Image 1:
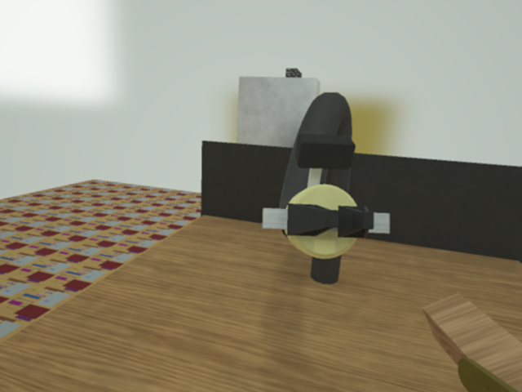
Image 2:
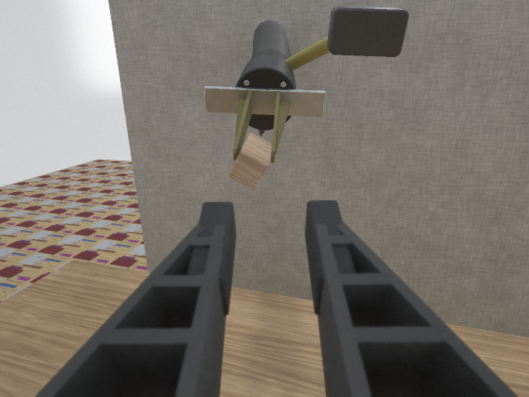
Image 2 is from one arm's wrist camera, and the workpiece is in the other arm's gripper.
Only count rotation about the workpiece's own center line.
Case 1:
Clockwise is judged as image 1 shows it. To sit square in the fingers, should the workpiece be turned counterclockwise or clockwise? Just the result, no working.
Clockwise
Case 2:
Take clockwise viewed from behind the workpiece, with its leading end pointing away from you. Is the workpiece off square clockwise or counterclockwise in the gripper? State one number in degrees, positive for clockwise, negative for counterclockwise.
-25
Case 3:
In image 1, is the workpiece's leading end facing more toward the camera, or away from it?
Away
